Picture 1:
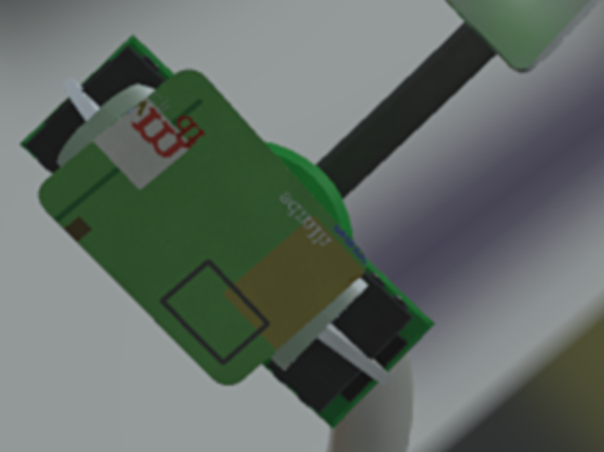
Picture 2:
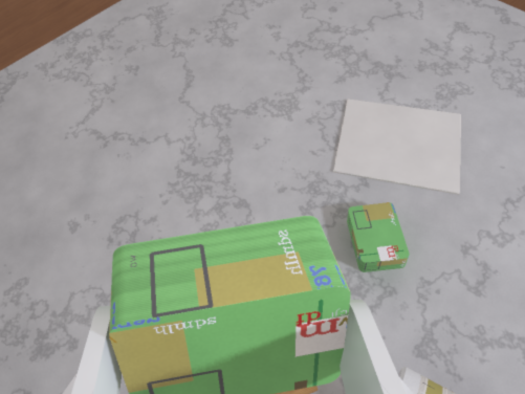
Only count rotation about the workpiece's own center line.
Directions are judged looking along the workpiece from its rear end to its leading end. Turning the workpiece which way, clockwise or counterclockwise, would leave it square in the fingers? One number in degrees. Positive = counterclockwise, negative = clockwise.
-4
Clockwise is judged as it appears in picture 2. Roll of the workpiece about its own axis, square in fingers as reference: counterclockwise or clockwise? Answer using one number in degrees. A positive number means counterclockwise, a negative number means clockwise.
4
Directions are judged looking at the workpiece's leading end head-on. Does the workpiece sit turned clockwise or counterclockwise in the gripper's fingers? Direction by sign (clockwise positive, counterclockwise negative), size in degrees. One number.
4
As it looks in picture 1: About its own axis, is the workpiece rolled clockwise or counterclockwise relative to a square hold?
clockwise
